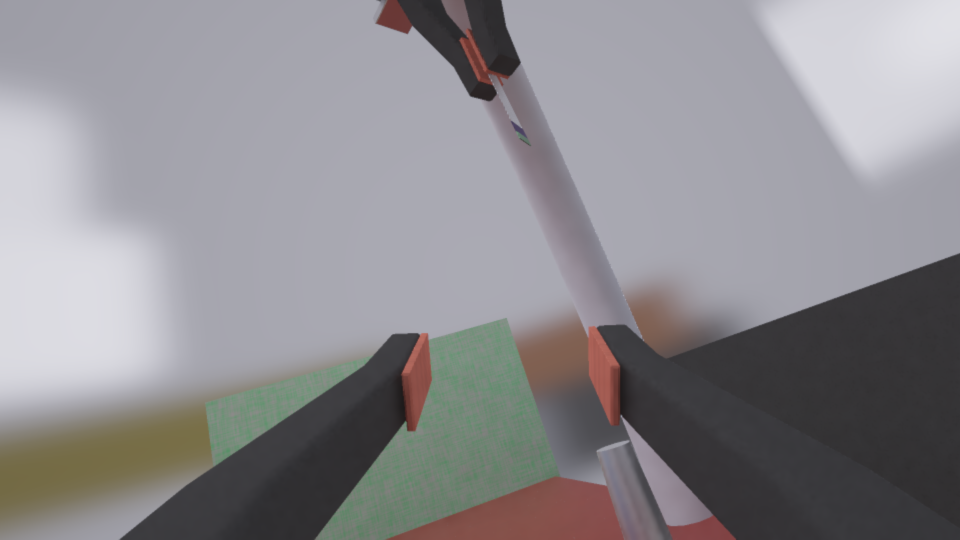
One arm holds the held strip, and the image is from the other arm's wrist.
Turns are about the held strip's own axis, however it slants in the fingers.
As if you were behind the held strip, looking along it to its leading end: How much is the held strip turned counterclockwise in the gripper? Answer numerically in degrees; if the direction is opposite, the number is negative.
18
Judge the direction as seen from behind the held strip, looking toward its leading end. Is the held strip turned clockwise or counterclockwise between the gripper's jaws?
counterclockwise
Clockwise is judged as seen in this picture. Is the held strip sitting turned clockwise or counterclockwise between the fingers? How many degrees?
clockwise, 18 degrees
